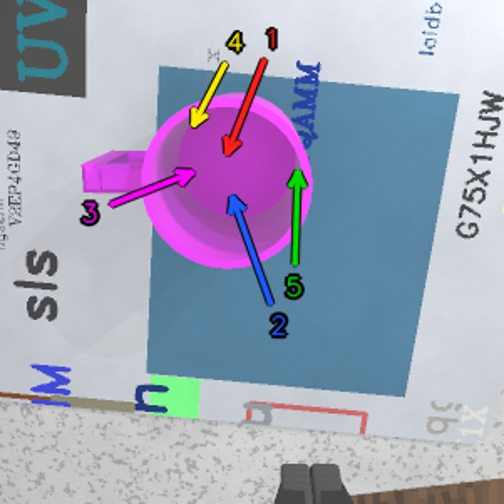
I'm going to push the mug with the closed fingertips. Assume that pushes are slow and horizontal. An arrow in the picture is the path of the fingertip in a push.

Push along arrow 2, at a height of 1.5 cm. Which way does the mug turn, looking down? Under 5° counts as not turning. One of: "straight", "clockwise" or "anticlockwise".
straight
